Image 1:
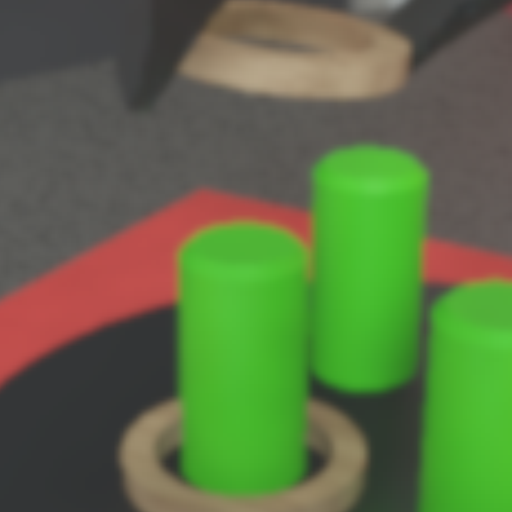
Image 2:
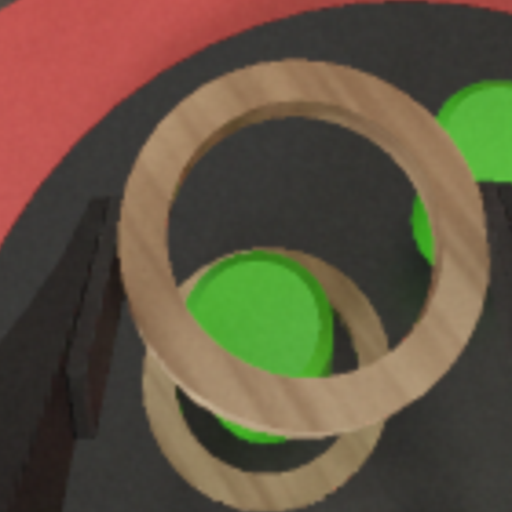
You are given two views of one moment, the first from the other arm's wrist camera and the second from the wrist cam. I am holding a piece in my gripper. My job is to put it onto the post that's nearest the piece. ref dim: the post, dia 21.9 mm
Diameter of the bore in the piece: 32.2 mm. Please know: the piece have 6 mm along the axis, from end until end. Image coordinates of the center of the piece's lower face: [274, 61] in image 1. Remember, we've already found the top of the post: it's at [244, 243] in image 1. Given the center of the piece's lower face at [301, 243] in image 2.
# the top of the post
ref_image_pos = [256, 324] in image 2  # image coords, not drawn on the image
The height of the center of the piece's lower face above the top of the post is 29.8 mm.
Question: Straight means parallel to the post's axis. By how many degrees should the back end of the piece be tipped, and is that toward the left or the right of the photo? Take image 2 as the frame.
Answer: 7°, toward the left.
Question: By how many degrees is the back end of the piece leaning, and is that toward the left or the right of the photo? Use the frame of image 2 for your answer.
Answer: 7°, toward the right.
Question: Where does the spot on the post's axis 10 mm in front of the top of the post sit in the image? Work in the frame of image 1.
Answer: [244, 187]
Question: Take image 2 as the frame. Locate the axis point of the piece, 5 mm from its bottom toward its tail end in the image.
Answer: [306, 232]
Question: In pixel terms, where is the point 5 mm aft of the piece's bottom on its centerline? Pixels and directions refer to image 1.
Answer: [278, 31]
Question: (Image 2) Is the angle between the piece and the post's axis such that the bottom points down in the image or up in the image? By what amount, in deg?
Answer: Up, 1°
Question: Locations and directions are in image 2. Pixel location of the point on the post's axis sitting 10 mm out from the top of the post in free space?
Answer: [252, 308]
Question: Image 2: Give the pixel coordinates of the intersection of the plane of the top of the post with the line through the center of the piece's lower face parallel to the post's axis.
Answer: [304, 299]
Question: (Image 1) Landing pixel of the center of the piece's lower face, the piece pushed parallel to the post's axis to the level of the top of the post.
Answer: [273, 230]
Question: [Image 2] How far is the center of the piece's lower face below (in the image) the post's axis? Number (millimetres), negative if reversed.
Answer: -3.4
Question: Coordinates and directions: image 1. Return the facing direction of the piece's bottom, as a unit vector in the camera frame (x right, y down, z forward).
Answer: [-0.12, 0.93, 0.36]
